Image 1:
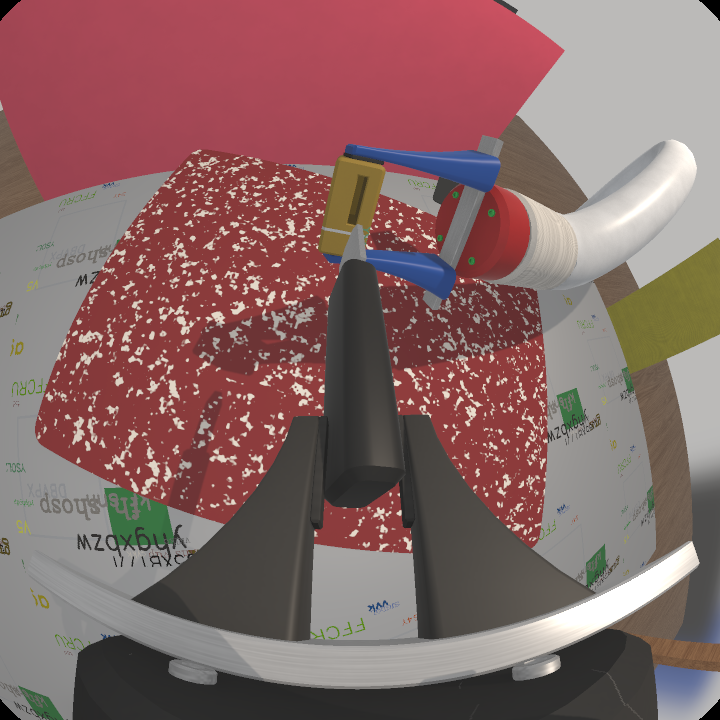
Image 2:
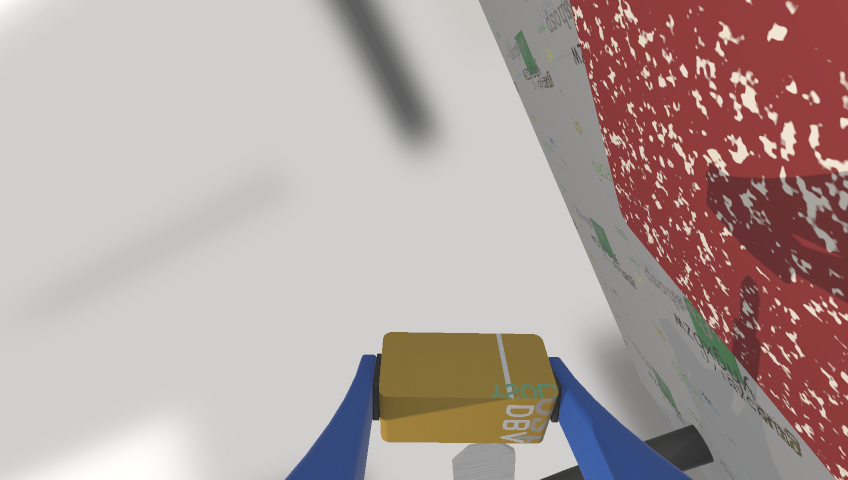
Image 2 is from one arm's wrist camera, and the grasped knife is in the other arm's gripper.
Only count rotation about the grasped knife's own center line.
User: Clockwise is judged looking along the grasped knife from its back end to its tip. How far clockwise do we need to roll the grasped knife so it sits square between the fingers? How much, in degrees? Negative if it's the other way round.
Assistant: -21.9
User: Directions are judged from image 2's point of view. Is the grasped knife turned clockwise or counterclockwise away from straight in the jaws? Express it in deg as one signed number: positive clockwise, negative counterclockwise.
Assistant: -21.9
